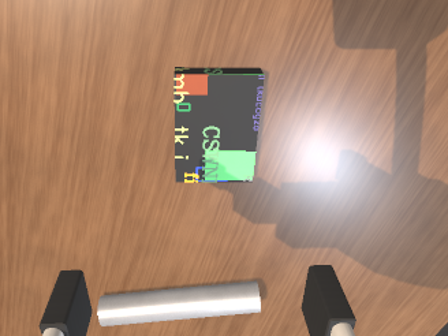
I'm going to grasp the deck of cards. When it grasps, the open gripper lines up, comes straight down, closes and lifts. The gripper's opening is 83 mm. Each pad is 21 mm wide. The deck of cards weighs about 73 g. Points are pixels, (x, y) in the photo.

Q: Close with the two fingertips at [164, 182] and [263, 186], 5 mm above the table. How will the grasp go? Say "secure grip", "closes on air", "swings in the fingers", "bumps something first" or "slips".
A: slips
